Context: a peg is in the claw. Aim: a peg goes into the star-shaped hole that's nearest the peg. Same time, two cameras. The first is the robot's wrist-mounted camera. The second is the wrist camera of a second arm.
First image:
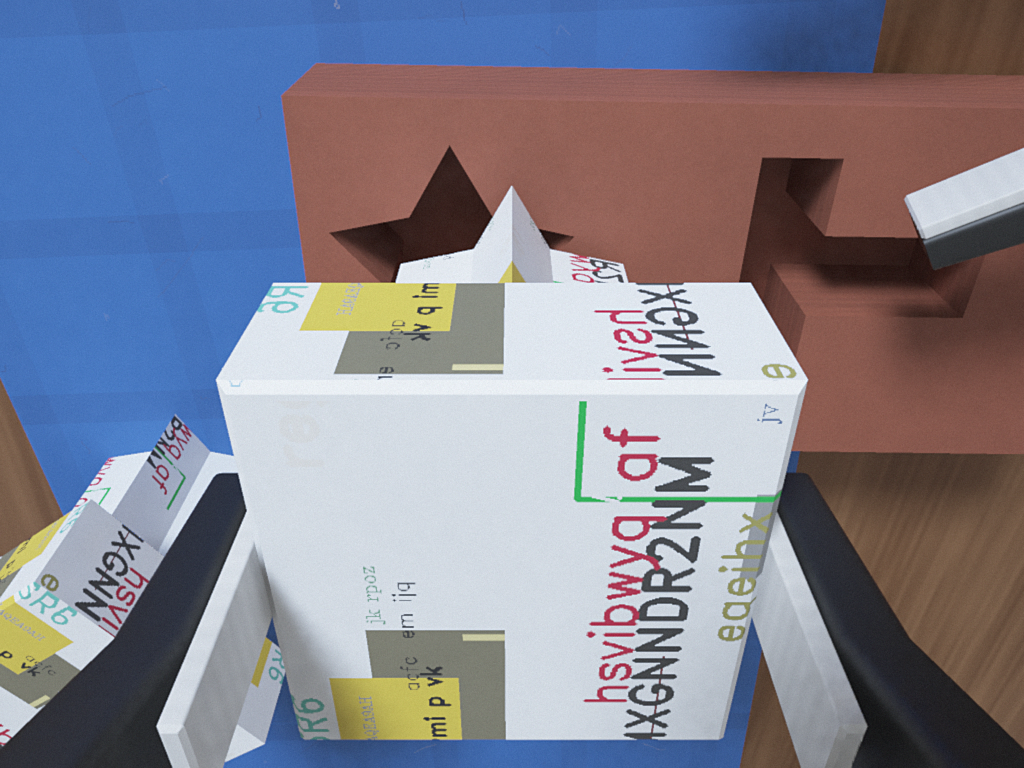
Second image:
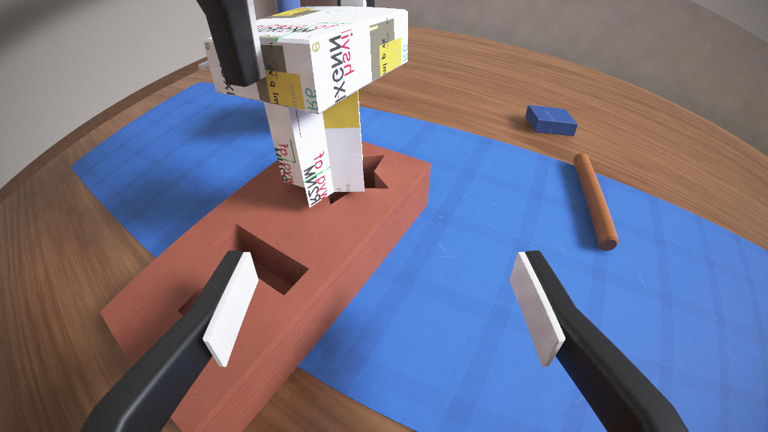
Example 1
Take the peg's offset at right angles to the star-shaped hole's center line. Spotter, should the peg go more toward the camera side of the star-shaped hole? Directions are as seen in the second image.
No

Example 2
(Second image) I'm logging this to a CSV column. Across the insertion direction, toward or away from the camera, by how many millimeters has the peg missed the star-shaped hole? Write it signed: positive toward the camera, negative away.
6

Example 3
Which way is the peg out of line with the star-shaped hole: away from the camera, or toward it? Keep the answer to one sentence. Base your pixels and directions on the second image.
It is out of line toward the camera.

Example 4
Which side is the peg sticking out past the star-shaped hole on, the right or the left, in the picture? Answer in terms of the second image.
left

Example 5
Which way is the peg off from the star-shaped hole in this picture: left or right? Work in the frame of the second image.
left

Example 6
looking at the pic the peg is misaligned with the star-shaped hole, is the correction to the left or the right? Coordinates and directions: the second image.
to the right
